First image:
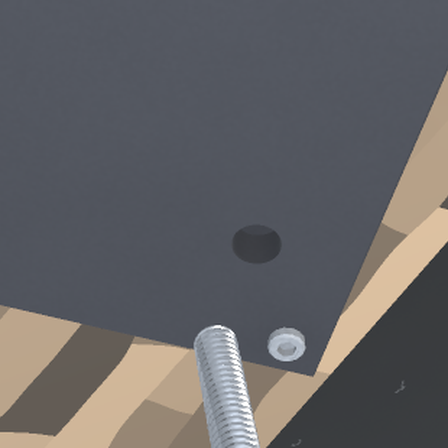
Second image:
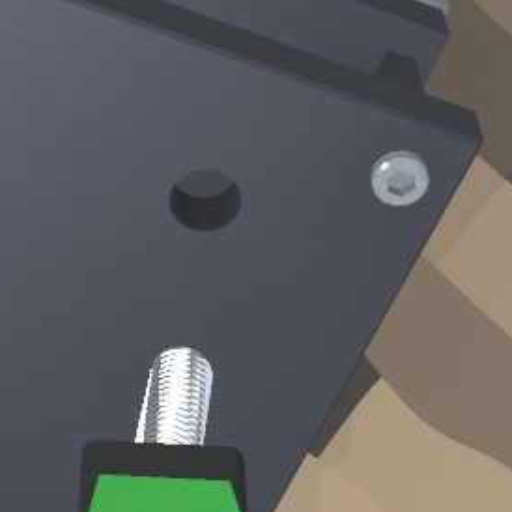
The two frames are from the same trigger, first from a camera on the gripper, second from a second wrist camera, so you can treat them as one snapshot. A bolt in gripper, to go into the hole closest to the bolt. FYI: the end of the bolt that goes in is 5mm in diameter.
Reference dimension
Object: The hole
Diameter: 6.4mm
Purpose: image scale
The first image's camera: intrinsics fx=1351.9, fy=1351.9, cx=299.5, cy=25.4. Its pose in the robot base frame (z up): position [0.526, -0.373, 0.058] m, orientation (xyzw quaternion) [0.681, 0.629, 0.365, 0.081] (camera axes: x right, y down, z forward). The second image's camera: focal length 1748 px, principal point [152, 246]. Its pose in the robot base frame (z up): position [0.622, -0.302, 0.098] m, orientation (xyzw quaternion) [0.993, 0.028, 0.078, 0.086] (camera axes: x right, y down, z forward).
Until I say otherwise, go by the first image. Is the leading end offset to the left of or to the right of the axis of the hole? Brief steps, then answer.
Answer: Leading end at [215, 341], hole at [256, 244]
Gap along the axis ≈ 19.4 mm
Pushed straight in, it lands at [223, 232]
Its miss has a component of 33.9 px left
Scale that way ≈ 7.93 px/mm
Offset = 33.9 / 7.93 = 4.3 mm
Final answer: Left
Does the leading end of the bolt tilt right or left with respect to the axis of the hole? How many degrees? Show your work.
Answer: Leading end at [215, 341]
10 mm back along its center line: [226, 399]
If it were straight, that would be at [209, 408]
The difference has a component of 15.8 px right
At about 9.37 px/mm, that's 15.8 / 9.37 = 1.7 mm
Its rear end leans asin(1.7 / 10) = 10° that way, so its leading end points left
Final answer: Left, 10°
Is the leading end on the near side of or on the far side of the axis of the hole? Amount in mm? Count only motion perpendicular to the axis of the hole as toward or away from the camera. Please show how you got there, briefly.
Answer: The first image: leading end at [215, 341], hole at [256, 244]
The second image: leading end at [182, 372], hole at [205, 200]
Let g be the gap along the axis, d the offset away from the first image's camera, and s the offset to the right in the first image
s ≈ -4.3 mm
In the first image it looks 11.1 mm out along the axis: 0.64 g + 0.77 d + 0.01 s = 11.1
In the second image it looks -2.5 mm across the axis (right is positive): 0.98 d + 0.19 s = -2.5
Solving: g = 19.5 mm, d = -1.7 mm
Final answer: Near side, 1.7 mm
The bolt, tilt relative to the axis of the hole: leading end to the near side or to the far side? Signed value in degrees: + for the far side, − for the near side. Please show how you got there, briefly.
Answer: Leading end at [215, 341]
10 mm back along its center line: [226, 399]
If it were straight, that would be at [209, 408]
The difference has a component of 8.1 px to the near side
At about 6.72 px/mm, that's 8.1 / 6.72 = 1.2 mm
Its rear end leans asin(1.2 / 10) = 7° that way, so its leading end points to the far side
Final answer: +7
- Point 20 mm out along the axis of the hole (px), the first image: [251, 358]
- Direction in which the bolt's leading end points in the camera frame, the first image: [-0.18, -0.40, 0.90]
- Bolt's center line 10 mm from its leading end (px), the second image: [171, 433]
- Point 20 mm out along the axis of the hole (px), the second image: [211, 336]
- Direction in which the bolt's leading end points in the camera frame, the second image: [0.10, -0.38, 0.92]
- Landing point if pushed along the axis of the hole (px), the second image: [178, 239]
